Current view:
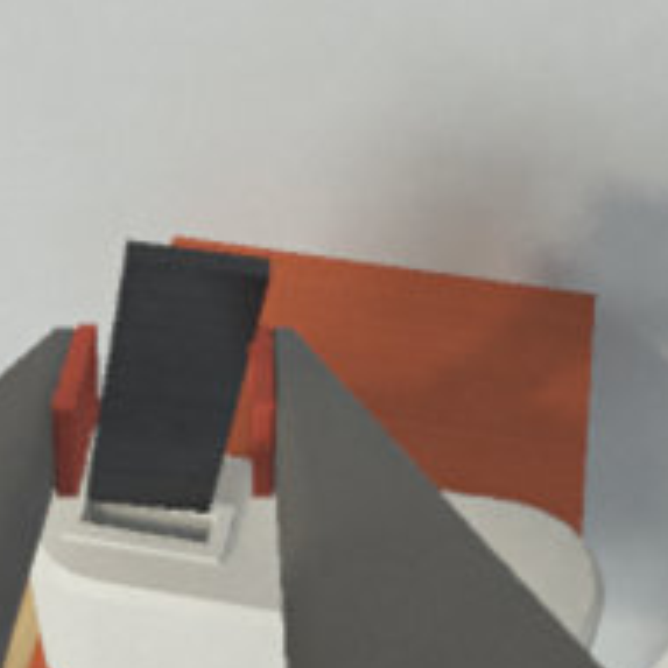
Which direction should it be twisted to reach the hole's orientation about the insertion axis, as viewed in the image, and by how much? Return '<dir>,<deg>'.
clockwise,11

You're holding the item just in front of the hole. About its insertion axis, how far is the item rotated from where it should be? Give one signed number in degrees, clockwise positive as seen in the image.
-11°

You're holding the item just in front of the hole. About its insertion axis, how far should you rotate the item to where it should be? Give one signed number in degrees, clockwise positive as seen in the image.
+11°

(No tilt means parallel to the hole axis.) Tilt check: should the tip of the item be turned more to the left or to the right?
right

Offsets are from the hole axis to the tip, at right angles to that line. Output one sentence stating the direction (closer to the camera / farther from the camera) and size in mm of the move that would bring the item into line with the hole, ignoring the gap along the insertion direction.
Move it 1 mm closer to the camera.

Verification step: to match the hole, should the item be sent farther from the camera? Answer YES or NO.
NO
